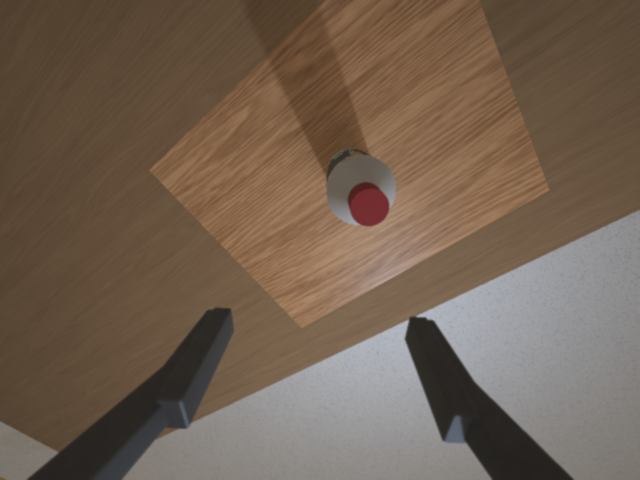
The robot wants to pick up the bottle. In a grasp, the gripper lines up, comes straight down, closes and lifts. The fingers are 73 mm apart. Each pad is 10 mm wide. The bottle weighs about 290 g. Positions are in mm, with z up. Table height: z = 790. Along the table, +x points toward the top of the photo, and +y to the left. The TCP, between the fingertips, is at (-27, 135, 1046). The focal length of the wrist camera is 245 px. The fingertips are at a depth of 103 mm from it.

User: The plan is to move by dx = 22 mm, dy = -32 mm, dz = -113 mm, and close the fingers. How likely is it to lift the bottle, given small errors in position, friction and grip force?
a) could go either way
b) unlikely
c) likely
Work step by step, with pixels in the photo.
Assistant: Open fingertips: (318, 200) and (409, 204)
Their height above the table: 144 mm
Way in: clear.
The fingers overlap it by 22 mm from their tips.
Width at the pads: 27 mm
Once gripped, the pads press on it head-on.
Weight: about 290 g
Center of mass: (355, 182), 2 mm horizontally from the middle of where it's gripped
The pads can hold that.
Answer: c

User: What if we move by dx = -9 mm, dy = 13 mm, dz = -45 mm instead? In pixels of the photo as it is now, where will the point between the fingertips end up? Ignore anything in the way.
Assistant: (300, 281)

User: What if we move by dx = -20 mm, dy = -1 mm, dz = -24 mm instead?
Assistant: (322, 321)

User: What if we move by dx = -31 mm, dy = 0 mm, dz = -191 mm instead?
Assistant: (324, 229)

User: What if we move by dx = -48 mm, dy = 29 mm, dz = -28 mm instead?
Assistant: (272, 351)
